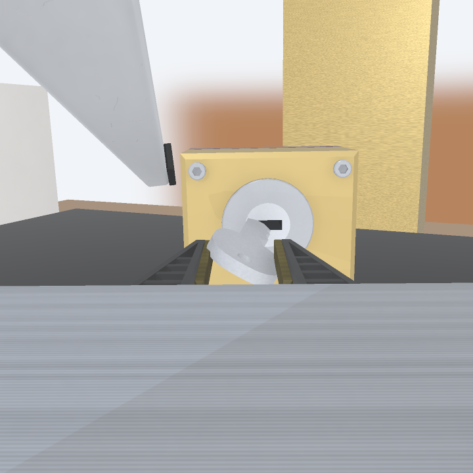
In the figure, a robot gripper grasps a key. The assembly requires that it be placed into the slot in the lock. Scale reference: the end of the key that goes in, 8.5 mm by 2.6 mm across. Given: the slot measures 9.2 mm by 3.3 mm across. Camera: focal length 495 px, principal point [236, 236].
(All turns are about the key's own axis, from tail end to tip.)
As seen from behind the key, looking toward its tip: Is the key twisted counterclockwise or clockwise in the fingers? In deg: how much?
Clockwise, 28.5 deg

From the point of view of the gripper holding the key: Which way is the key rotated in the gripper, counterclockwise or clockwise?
Clockwise

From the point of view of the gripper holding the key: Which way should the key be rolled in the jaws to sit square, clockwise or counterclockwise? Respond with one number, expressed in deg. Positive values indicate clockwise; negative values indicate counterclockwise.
-28.5

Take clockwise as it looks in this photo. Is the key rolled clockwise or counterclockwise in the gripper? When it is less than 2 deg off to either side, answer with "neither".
Clockwise
